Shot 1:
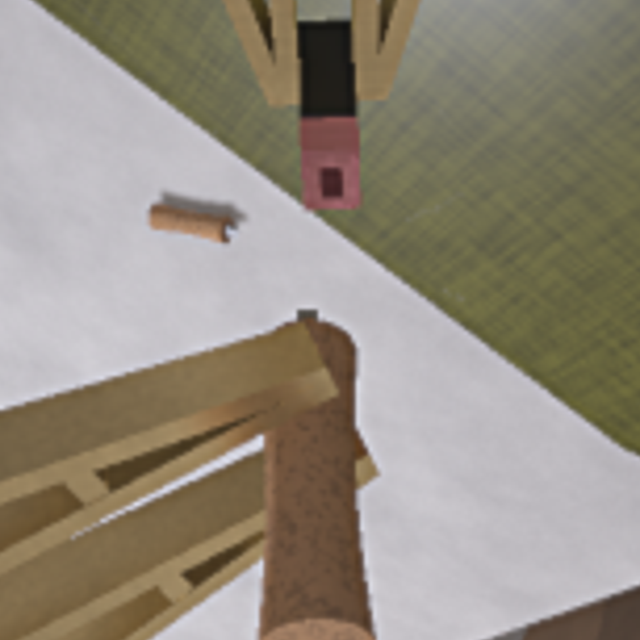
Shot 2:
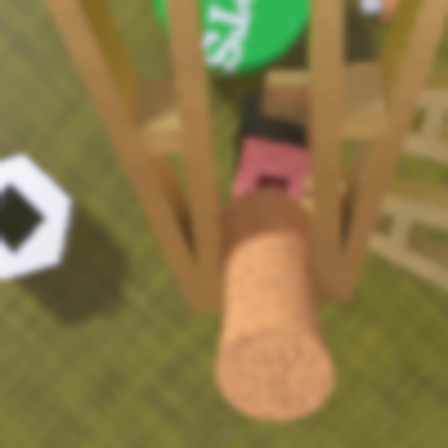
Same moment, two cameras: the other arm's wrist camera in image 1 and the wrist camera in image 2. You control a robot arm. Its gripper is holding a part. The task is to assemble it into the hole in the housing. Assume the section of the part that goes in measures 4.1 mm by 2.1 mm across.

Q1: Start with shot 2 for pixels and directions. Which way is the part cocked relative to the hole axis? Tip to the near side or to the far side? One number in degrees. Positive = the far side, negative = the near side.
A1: -1

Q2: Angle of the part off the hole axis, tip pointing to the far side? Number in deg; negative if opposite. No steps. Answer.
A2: -1

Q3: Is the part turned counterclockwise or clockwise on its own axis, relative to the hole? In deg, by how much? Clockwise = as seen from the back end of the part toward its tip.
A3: Hard to tell from this view: probably between 33° clockwise and 0°. I'd look again from closer, or from another side.

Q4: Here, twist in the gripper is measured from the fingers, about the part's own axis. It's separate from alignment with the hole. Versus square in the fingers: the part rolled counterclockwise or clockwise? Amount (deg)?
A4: Hard to tell from this view: somewhere between 43° clockwise and 10° clockwise. I'd look again from closer, or from another side.

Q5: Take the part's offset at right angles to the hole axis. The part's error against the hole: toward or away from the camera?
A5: Toward

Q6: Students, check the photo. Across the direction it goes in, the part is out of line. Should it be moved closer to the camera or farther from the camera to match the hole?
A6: Farther
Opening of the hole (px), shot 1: (331, 182)
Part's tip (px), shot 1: (305, 322)
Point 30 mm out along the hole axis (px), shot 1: (340, 401)
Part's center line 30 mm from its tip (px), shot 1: (314, 584)
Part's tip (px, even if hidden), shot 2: (265, 214)
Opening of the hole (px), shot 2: (272, 183)
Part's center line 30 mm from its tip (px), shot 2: (273, 342)
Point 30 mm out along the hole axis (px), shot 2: (279, 289)
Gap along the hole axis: 18.1 mm
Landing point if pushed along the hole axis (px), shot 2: (262, 156)
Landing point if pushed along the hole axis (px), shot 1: (303, 199)

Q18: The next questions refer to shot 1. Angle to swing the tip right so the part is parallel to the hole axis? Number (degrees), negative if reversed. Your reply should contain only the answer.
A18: 1
